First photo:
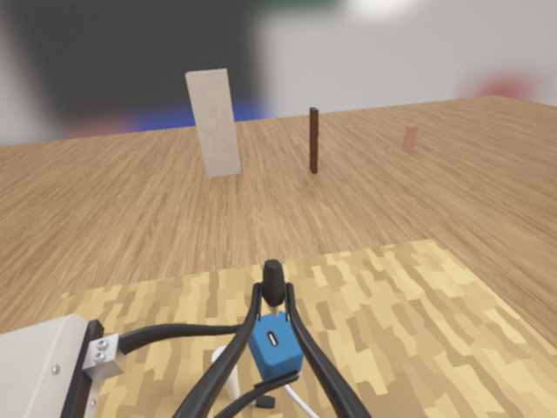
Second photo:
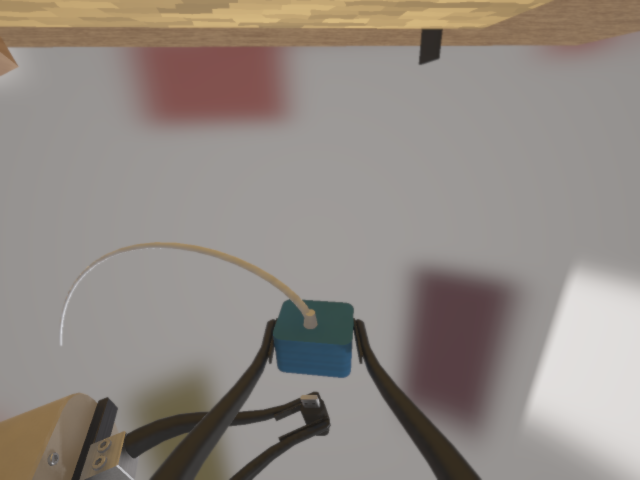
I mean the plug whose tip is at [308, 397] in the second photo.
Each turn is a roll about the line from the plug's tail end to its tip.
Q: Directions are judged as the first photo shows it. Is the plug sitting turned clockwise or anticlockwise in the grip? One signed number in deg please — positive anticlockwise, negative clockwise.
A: 26
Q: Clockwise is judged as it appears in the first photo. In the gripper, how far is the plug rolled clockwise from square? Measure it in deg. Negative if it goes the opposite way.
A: -26
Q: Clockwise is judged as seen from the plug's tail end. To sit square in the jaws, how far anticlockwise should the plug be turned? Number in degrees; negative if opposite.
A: -26
